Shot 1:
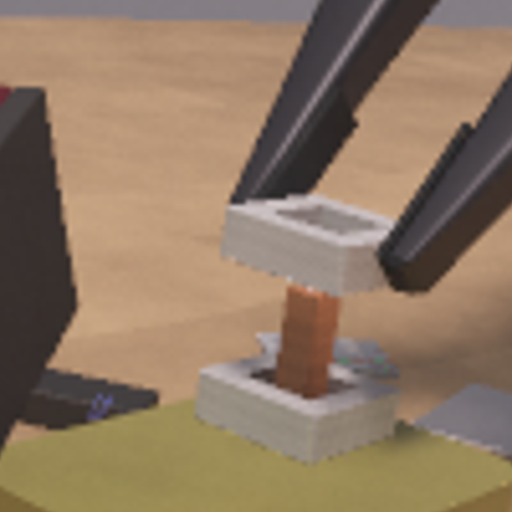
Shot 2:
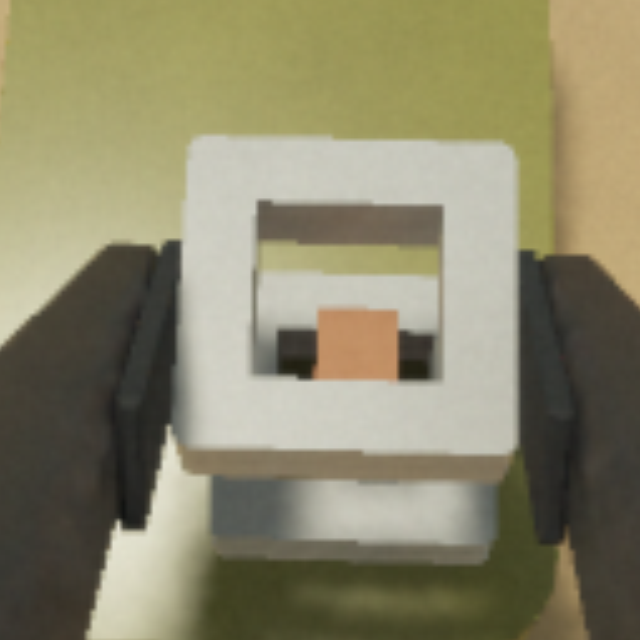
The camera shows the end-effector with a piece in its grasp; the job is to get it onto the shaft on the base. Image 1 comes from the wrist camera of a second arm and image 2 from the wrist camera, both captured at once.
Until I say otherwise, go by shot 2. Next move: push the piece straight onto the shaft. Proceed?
Yes. It's lined up and straight, so guide it straight on.
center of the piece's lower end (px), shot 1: (322, 268)
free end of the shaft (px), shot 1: (315, 290)
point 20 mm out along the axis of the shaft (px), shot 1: (332, 179)
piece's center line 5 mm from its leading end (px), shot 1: (327, 240)
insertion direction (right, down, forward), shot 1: [-0.19, 0.96, 0.18]
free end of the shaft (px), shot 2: (357, 346)
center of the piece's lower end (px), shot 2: (346, 327)
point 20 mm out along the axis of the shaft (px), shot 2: (361, 258)
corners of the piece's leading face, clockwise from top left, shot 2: (196, 180), (505, 187), (506, 485), (179, 475)
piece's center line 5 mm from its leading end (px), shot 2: (347, 306)
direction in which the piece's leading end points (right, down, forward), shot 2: [0.01, 0.34, 0.94]
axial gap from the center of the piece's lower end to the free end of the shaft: 4.3 mm
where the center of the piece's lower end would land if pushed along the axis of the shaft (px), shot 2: (346, 345)
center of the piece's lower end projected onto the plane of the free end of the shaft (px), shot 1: (319, 292)
